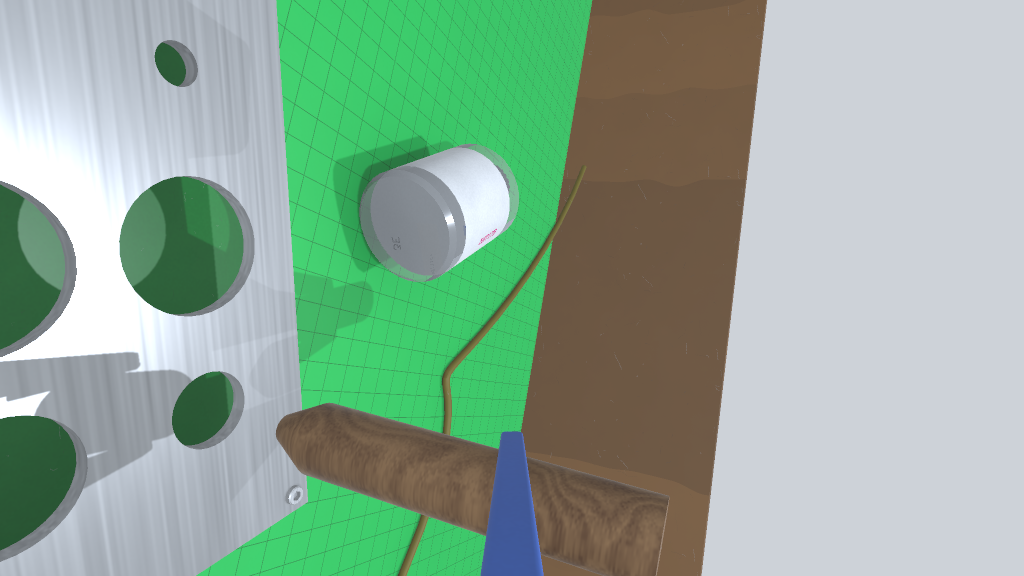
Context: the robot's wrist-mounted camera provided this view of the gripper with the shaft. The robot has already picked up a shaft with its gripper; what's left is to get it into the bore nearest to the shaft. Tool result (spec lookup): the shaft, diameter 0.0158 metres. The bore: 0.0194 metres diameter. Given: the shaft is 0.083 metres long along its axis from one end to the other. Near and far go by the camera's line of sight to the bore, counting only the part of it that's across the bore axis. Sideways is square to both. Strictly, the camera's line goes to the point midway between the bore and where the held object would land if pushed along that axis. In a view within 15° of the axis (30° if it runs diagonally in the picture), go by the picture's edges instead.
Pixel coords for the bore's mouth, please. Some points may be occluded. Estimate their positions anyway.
(210, 409)

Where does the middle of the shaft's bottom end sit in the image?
(286, 428)

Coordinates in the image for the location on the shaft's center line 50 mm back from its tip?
(489, 490)

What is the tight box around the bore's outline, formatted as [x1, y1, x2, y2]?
[172, 371, 244, 449]

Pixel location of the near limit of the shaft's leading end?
(277, 425)

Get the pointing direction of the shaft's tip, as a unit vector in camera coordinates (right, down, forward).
[-0.93, -0.15, 0.34]

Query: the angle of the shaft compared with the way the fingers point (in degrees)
69°

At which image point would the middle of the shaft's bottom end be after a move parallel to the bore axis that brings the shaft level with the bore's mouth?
(204, 404)

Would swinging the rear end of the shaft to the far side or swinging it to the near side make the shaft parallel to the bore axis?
near side

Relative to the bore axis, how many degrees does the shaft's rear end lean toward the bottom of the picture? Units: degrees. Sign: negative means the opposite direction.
1

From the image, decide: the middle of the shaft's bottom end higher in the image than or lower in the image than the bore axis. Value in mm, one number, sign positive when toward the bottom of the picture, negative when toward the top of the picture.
-1

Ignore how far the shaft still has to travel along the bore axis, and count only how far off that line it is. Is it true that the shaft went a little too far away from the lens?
No

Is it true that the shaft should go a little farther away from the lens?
Yes

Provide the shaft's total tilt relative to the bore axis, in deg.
6°

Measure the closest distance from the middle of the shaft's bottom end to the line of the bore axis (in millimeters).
2 mm
